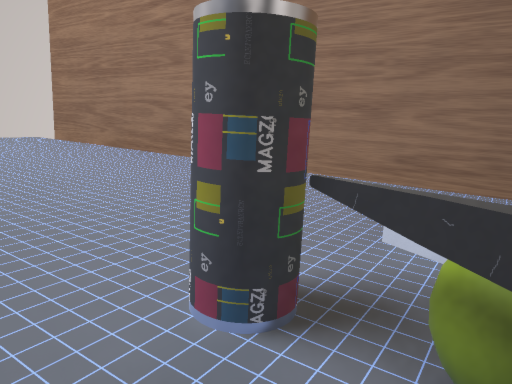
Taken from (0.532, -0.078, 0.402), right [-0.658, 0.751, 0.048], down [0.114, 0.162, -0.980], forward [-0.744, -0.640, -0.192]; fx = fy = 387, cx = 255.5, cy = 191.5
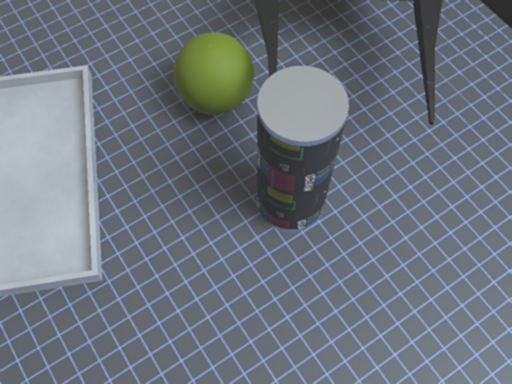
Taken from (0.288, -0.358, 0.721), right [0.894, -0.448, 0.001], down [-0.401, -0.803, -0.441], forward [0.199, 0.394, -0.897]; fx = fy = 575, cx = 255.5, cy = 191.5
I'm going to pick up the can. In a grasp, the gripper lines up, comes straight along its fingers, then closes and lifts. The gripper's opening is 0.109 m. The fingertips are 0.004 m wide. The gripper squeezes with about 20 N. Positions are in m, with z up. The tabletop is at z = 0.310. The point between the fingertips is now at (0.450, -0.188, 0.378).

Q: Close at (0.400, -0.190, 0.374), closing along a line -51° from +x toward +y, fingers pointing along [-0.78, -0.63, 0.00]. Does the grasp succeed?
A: Yes.
